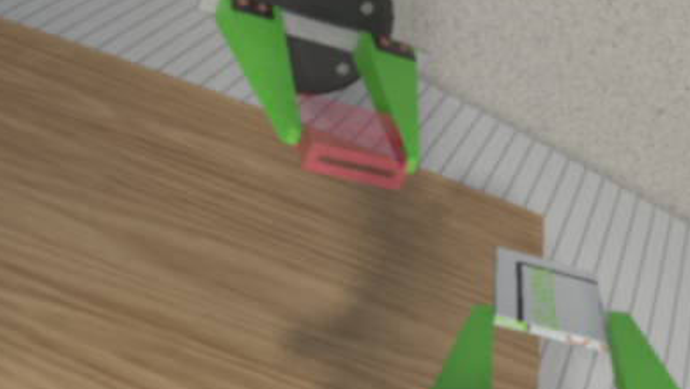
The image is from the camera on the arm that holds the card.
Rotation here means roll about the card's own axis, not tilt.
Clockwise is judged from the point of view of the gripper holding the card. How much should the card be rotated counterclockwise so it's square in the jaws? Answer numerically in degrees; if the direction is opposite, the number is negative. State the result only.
+13

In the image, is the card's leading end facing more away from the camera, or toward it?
away

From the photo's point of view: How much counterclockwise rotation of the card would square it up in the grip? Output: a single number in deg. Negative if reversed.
+13
